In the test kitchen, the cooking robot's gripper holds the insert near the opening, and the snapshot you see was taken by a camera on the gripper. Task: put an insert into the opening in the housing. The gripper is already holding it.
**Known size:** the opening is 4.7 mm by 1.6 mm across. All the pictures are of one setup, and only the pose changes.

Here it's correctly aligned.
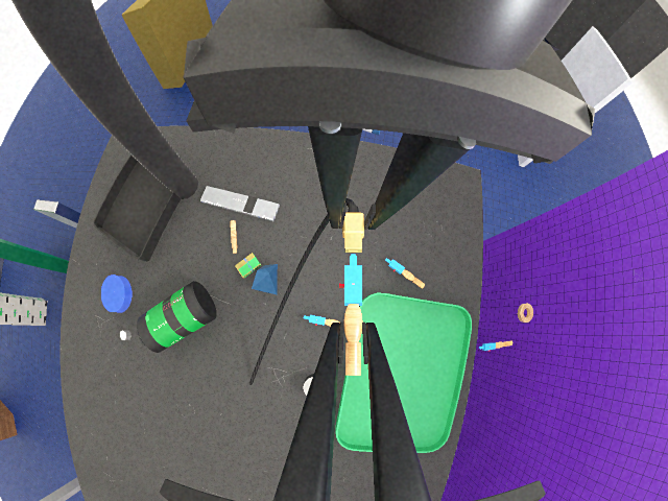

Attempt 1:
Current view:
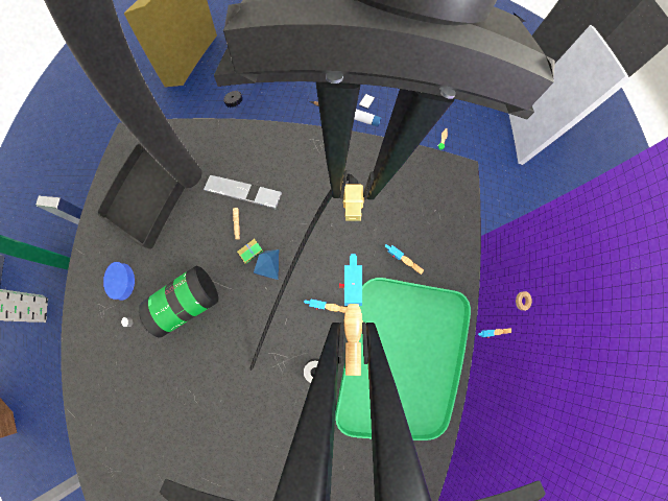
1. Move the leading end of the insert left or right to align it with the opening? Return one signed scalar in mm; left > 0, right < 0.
0.1
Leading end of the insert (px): (353, 254)
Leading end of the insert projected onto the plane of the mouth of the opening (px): (353, 218)
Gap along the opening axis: 24.2 mm

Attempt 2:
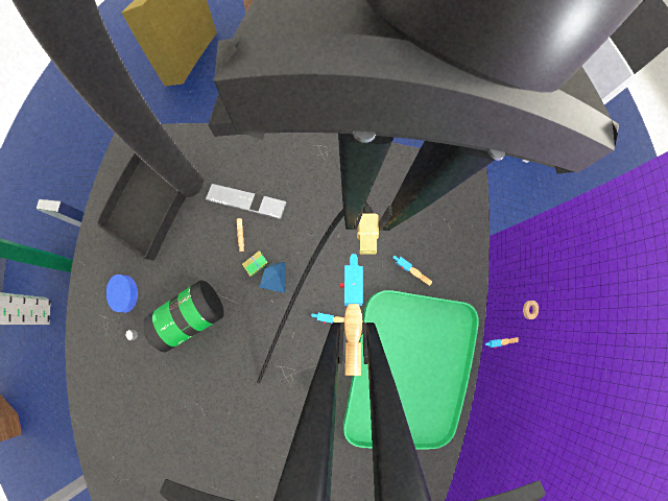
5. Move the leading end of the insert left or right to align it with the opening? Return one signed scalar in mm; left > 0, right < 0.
-8.5
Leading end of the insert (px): (353, 254)
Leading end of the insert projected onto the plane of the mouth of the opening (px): (353, 252)
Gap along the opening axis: 1.4 mm

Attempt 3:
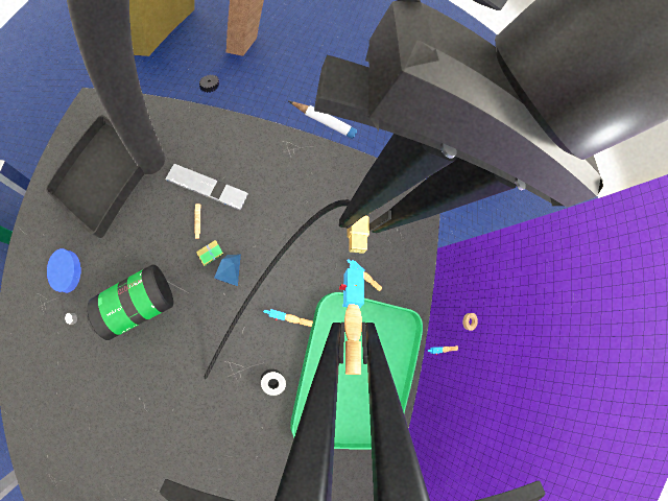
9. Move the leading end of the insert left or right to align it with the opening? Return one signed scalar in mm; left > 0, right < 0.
-2.8
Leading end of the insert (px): (353, 260)
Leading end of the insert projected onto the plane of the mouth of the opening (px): (353, 251)
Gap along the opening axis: 6.4 mm

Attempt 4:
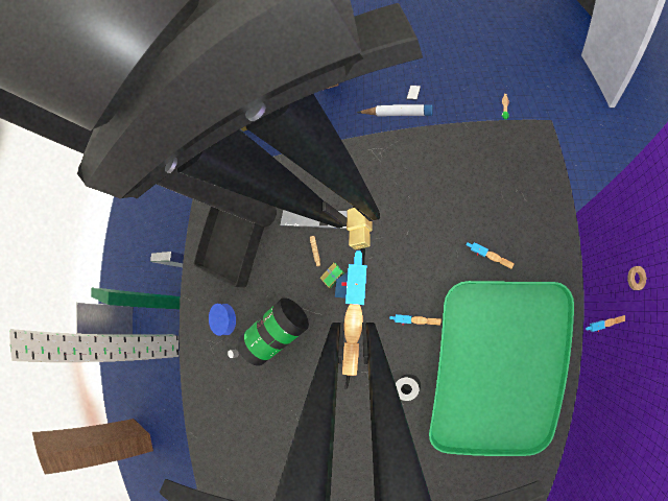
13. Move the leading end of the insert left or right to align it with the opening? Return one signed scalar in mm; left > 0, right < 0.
-0.6
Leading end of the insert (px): (358, 251)
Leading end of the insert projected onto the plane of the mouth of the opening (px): (358, 247)
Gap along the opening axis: 2.4 mm

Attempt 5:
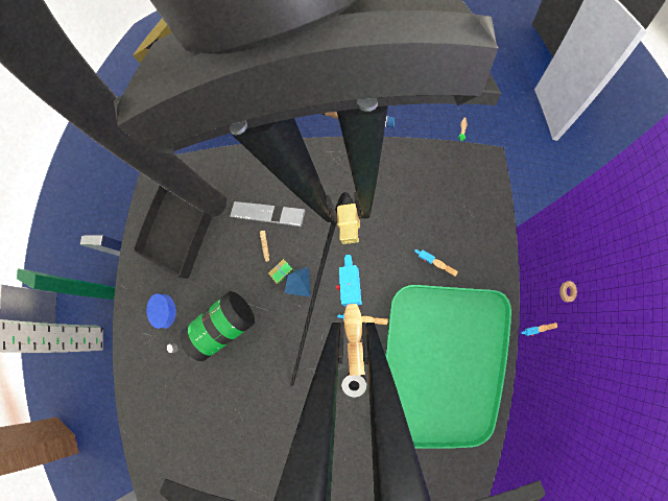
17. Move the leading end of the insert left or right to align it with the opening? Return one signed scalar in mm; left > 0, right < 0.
-1.0
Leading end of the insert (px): (347, 254)
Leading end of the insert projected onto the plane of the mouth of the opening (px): (347, 242)
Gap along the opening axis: 8.3 mm

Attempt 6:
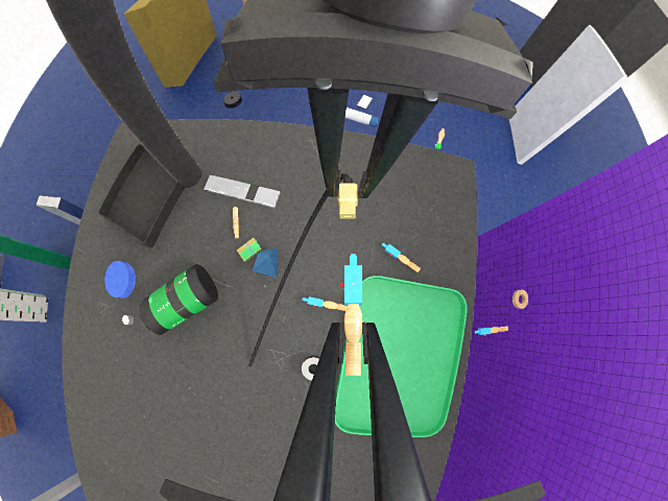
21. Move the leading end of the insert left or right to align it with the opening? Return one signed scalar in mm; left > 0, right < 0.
3.7
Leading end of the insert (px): (353, 254)
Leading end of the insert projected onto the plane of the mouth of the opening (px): (353, 212)
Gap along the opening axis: 28.6 mm

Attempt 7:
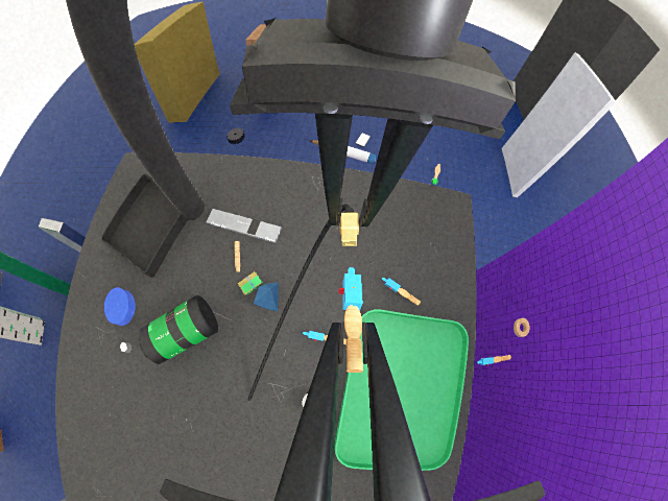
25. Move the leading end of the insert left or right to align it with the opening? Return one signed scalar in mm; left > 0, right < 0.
1.2
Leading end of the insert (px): (351, 267)
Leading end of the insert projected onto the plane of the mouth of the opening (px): (351, 244)
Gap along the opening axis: 17.7 mm
